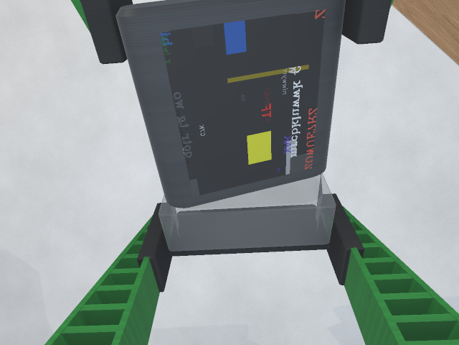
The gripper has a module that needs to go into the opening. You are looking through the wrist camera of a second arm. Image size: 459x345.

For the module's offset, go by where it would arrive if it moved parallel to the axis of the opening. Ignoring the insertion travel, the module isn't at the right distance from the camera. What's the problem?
It's too close to the camera.
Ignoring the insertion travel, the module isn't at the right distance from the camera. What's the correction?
Move it farther from the camera.
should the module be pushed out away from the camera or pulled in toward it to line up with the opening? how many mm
pushed out away from the camera, 8 mm
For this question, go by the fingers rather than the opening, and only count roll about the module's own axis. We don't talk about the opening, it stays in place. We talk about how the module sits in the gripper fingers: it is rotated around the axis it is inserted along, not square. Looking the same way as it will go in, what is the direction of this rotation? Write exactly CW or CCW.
CCW
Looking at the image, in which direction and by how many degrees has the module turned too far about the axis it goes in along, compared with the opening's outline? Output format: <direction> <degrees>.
counterclockwise 16
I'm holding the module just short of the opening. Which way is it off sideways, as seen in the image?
Right.
